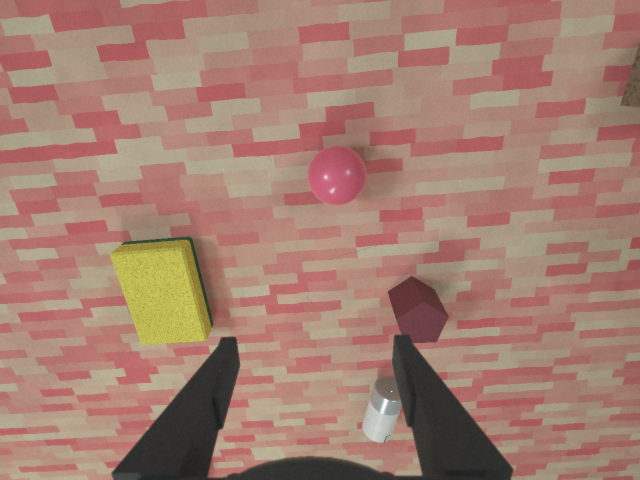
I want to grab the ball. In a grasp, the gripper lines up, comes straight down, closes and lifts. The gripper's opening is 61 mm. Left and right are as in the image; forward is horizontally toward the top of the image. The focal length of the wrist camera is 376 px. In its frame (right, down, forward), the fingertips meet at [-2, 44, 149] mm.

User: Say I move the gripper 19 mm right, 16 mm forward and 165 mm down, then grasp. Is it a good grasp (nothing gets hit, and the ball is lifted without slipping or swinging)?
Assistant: Yes.

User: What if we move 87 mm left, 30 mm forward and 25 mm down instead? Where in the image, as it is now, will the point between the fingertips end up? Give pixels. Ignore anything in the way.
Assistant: [111, 254]

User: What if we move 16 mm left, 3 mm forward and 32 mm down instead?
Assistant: [282, 298]

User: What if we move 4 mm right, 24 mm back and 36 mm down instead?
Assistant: [325, 339]

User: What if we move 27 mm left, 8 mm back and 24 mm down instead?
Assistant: [258, 328]
